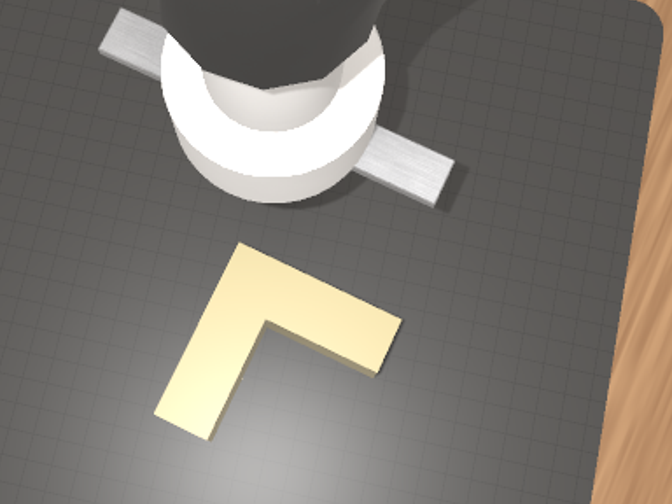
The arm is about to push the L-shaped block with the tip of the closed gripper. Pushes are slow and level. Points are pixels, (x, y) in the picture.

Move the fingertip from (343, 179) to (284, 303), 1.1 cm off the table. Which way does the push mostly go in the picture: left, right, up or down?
down

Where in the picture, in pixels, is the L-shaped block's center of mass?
(267, 335)

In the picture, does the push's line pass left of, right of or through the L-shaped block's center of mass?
Through it

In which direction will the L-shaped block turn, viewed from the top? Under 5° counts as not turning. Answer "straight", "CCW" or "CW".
straight
